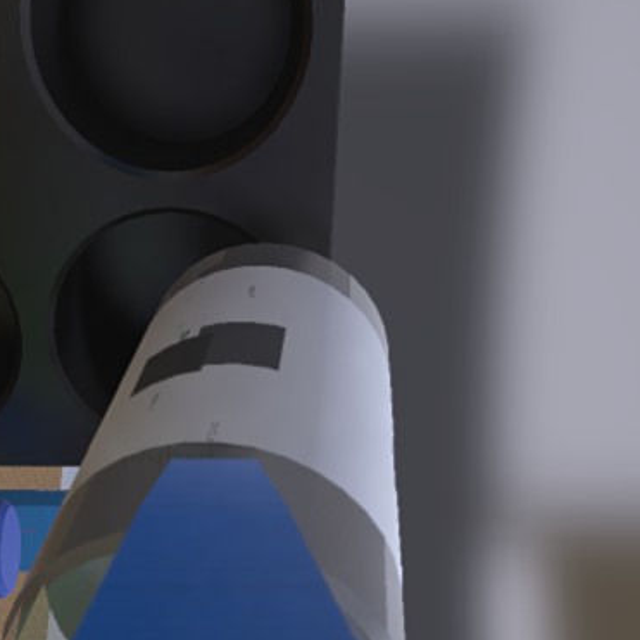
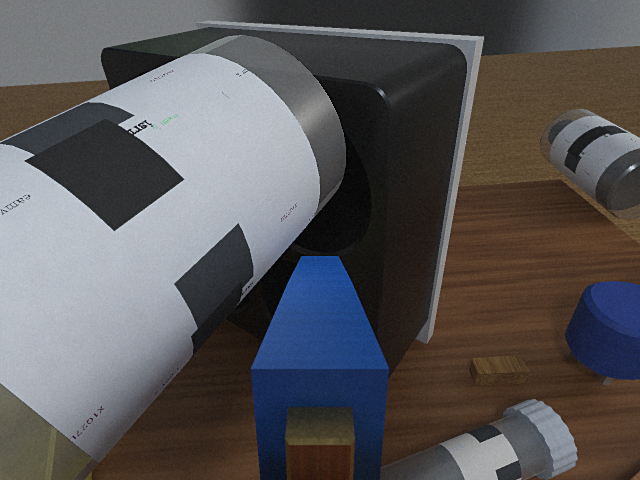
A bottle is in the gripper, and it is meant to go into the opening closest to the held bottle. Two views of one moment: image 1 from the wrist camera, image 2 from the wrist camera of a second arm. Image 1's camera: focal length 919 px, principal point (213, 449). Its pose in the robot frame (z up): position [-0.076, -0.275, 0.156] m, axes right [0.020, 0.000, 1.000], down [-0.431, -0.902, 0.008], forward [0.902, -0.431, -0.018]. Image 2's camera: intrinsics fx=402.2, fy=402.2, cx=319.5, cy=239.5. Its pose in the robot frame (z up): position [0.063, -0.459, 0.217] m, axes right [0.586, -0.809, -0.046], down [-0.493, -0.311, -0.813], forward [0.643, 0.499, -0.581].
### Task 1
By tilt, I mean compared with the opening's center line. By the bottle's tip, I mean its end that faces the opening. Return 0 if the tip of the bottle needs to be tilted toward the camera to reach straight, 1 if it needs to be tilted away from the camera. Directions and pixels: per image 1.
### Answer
1
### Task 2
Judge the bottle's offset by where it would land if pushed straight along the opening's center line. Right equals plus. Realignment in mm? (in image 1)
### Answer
-26.9 mm
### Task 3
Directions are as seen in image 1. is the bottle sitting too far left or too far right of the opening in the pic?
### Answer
too far right
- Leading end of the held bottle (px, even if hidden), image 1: (267, 356)
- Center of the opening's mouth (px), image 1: (172, 336)
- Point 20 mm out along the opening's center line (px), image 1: (168, 360)
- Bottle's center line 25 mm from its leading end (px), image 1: (258, 398)
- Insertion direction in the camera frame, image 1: [0.02, -0.43, 0.90]
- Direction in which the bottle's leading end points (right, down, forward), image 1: [0.14, -0.51, 0.85]
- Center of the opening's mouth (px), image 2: (295, 183)
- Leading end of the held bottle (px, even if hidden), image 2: (267, 132)
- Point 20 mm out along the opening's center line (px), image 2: (262, 204)
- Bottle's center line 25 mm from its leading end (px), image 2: (222, 167)
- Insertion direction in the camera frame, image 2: [0.59, -0.49, 0.64]
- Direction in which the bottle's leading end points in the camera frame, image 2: [0.50, -0.61, 0.62]
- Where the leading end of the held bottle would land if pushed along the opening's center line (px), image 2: (291, 120)
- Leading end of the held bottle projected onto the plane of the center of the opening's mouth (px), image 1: (266, 340)
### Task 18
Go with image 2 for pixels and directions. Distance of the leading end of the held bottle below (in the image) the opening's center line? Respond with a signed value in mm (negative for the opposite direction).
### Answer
-22.0
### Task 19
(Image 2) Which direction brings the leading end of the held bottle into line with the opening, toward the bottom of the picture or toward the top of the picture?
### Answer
Down
